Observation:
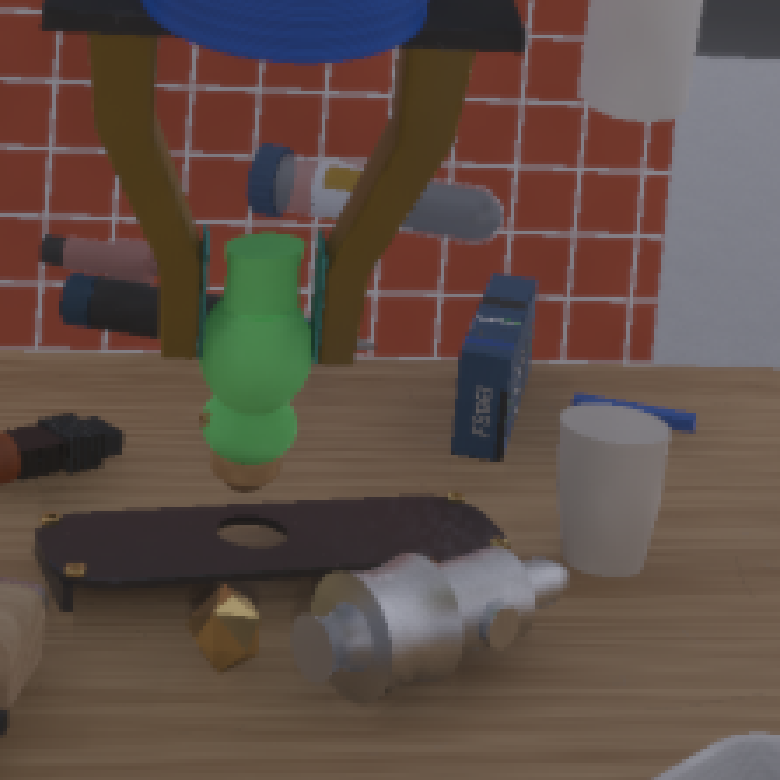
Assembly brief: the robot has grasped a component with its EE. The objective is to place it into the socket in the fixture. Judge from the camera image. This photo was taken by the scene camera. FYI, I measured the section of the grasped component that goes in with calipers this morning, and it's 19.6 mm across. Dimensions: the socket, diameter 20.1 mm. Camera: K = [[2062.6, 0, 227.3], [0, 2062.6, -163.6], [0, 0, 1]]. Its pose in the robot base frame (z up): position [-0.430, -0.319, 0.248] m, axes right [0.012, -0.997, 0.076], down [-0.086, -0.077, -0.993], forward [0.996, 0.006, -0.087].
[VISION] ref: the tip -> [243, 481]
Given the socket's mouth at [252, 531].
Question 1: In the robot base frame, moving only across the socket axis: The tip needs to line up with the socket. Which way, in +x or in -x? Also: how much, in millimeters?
Unclear from this view: probably between 5 mm -x and 5 mm +x. I'd look again from closer, or from another side.

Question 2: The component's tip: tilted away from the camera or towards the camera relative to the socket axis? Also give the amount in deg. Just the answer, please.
Away, 14 degrees

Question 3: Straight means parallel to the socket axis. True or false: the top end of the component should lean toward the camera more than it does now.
False

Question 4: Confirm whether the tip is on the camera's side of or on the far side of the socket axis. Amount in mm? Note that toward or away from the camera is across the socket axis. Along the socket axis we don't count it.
Unclear from this view: somewhere between 6 mm to the camera's side and 4 mm to the far side. I'd look again from closer, or from another side.

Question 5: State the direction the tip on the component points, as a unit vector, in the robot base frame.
[0.25, 0.00, -0.97]

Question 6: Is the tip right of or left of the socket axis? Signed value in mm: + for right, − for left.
-4

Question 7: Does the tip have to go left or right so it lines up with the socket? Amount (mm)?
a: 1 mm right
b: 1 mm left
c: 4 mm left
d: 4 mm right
d

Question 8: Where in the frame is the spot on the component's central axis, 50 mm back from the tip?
[258, 322]

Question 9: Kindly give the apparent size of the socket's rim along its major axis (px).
73 px

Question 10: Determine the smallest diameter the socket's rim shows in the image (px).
31 px

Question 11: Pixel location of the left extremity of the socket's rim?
[216, 527]

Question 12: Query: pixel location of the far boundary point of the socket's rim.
[253, 516]

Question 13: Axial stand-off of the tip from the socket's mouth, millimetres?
15 mm

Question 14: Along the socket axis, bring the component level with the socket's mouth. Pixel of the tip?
[239, 534]
